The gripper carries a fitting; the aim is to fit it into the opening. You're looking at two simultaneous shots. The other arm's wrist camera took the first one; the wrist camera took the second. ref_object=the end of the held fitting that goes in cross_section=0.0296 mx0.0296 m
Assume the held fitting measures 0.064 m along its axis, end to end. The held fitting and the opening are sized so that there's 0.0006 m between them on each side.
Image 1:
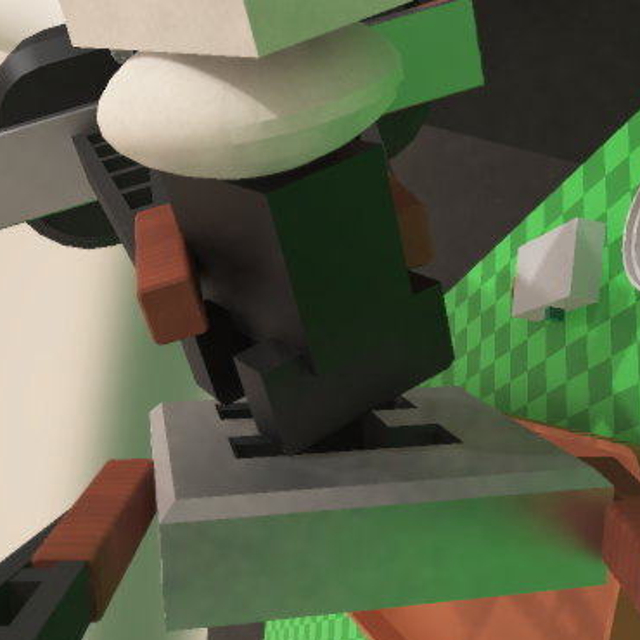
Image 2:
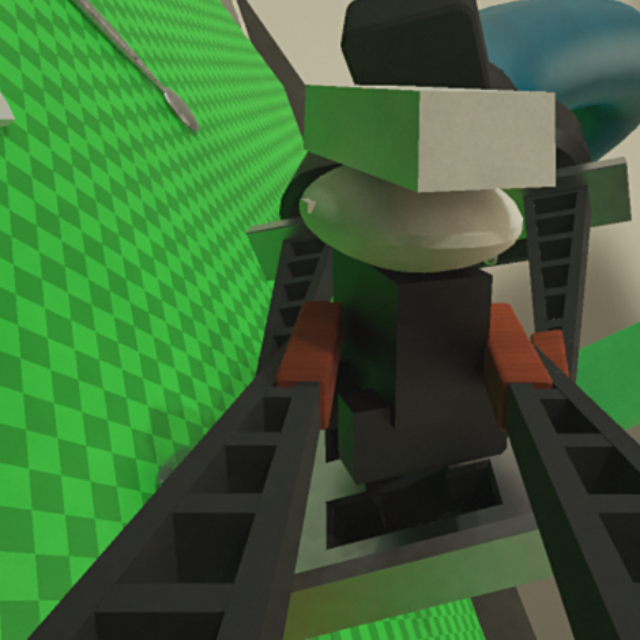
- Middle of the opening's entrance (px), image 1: (328, 421)
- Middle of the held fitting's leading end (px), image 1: (321, 379)
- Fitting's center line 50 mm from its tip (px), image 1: (226, 38)
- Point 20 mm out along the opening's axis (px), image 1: (327, 293)
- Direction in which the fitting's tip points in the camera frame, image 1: [0.23, 0.81, 0.54]
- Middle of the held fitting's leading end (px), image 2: (401, 432)
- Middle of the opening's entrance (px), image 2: (404, 461)
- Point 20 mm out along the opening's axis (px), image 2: (378, 386)
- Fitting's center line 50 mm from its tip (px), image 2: (406, 173)
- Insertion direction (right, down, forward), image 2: [0.24, 0.81, 0.53]
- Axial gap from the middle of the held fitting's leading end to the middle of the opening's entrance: 7 mm
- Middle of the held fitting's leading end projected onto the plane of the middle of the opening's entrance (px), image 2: (409, 457)
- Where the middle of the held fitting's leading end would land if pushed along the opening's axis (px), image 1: (322, 423)
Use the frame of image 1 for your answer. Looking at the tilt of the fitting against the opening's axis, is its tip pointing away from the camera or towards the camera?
Away
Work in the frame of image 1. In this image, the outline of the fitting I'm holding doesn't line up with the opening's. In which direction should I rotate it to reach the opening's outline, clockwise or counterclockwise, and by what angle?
Clockwise, 18°.
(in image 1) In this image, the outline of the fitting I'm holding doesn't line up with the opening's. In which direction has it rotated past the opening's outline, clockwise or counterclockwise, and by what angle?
Counterclockwise, 18°.
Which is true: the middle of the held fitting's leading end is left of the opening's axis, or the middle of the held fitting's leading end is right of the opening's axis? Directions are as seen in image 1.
Left
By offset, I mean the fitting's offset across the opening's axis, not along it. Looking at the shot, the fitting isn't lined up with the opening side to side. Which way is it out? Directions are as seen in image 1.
Left
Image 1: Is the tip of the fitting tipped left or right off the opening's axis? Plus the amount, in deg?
Right, 13 degrees
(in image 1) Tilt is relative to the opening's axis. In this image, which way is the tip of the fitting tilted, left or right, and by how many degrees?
Right, 13 degrees
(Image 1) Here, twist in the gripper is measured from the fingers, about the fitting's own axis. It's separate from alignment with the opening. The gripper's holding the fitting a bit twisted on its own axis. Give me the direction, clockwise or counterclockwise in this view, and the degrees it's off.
Counterclockwise, 21°
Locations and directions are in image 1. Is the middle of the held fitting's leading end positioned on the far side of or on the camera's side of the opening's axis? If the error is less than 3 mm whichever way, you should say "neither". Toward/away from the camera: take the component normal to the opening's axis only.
neither
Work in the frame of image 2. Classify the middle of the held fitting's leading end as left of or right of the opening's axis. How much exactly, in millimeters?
Right, 1 mm
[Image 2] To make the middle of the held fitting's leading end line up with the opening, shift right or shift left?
Left
